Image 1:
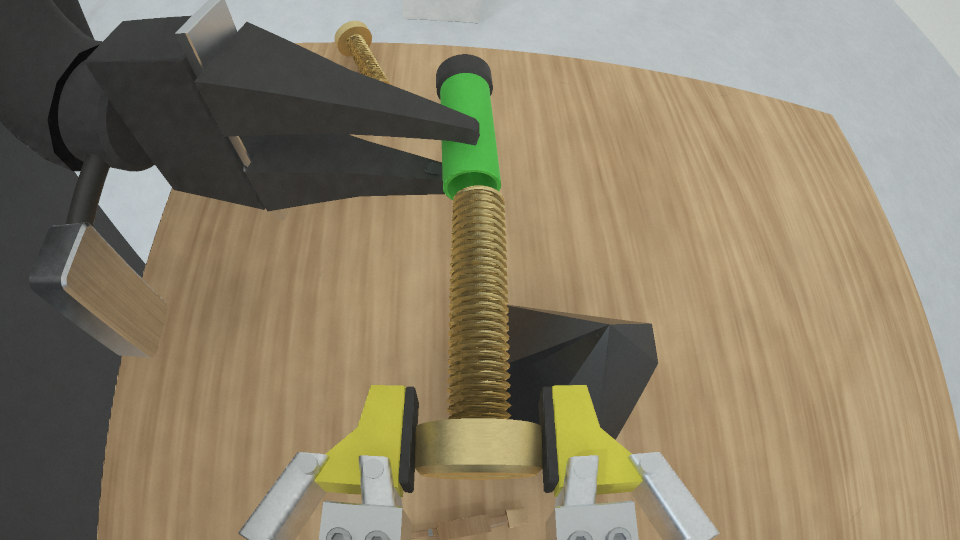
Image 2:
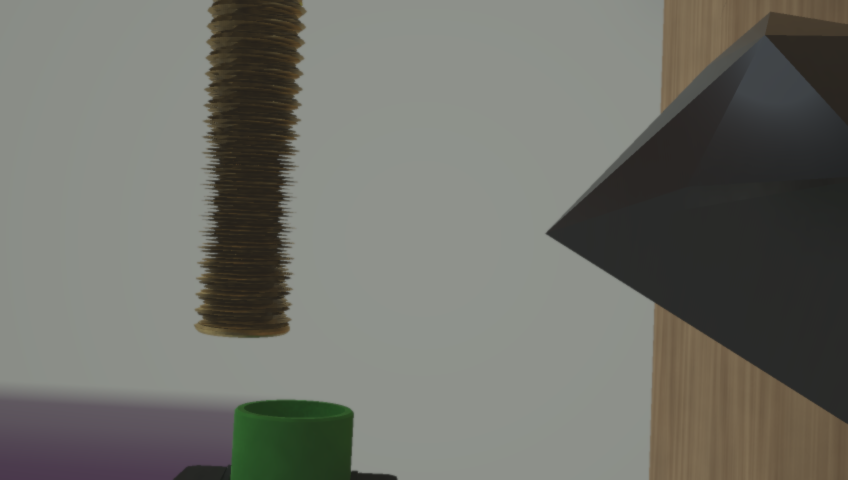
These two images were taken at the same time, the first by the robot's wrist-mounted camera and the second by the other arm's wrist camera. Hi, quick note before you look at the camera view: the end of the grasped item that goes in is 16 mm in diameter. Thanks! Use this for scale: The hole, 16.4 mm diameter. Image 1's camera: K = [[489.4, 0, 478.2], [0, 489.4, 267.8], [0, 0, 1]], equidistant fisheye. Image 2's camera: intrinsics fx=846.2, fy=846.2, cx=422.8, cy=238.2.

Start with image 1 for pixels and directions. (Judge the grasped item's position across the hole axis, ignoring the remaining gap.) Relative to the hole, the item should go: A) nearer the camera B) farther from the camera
B

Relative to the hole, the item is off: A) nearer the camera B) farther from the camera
A

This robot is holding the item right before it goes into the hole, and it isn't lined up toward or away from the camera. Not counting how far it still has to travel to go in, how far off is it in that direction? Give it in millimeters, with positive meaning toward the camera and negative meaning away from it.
+9.4 mm

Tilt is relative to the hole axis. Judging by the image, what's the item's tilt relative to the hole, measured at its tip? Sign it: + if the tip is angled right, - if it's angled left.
4°

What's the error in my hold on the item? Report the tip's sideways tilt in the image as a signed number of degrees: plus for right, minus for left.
4°

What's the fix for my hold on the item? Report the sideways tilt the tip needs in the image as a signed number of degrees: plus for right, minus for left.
-4°

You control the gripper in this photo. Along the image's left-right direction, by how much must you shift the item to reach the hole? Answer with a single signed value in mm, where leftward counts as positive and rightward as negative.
+1.7 mm

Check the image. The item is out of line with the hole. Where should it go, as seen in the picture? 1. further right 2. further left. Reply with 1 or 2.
2

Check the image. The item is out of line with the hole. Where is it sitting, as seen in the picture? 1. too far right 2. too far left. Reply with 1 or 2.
1
